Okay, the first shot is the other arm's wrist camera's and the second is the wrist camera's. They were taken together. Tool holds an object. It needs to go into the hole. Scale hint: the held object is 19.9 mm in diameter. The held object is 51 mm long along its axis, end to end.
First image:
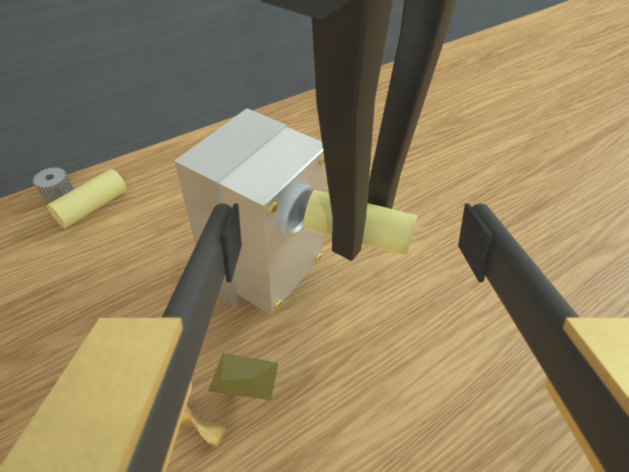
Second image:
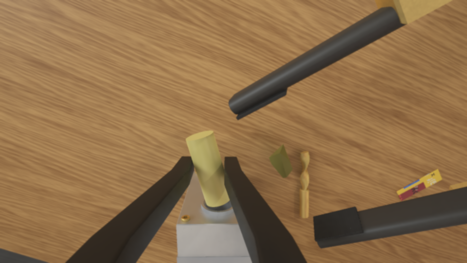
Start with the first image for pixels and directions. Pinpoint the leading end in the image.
(310, 209)
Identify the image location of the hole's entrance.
(301, 212)
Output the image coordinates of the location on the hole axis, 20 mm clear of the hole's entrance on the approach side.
(335, 228)
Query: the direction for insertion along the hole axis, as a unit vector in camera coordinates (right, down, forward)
[-0.83, -0.43, 0.35]
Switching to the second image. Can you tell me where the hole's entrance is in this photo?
(219, 201)
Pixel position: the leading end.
(218, 198)
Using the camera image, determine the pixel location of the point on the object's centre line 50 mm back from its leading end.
(199, 136)
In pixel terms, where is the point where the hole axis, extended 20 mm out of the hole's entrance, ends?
(219, 178)
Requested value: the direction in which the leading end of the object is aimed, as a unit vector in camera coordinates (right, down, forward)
[0.25, 0.94, 0.25]
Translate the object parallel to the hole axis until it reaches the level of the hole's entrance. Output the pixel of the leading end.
(218, 205)
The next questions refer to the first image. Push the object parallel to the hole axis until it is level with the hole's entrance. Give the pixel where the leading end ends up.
(301, 205)
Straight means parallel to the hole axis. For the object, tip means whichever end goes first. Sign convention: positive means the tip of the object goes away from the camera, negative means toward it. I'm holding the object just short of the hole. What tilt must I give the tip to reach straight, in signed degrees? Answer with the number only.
10
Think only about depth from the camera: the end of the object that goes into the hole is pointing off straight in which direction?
Toward the camera
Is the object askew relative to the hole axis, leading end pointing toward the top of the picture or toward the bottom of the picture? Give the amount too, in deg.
Down, 12°
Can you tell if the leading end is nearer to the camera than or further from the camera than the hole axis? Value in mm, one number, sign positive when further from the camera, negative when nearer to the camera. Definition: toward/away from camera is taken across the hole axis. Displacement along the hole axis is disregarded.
-4
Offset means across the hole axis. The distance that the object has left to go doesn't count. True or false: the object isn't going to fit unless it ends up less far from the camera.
False
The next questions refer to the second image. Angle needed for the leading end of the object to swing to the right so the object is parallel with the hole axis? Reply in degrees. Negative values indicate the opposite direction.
-15
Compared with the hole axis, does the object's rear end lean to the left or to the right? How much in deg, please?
Left, 15°
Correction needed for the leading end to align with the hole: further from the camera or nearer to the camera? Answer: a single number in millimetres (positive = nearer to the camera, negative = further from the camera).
-5
